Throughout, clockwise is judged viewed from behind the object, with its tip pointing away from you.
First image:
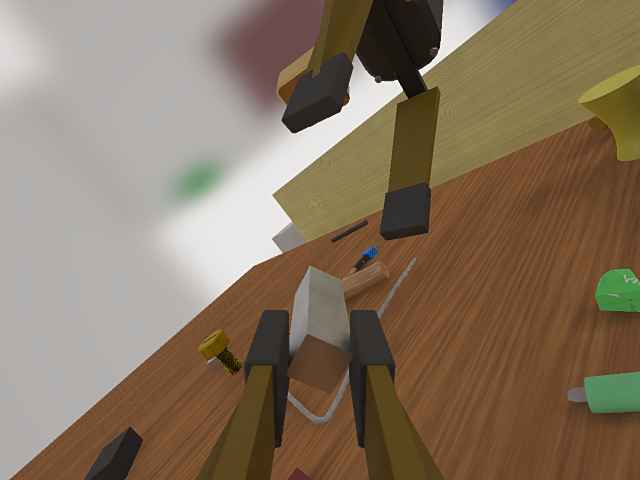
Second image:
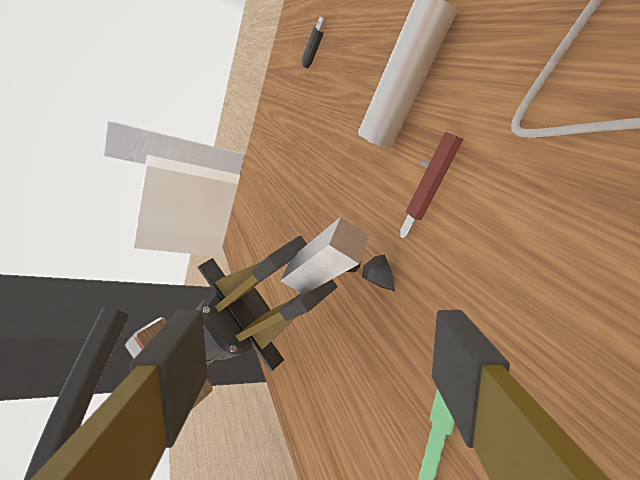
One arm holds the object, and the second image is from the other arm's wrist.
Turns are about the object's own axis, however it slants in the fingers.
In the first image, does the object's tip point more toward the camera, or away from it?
Away
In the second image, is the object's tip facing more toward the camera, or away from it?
Toward
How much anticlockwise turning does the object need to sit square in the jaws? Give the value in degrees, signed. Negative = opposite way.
26
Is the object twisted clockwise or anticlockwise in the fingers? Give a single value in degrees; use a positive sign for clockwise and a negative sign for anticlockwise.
26
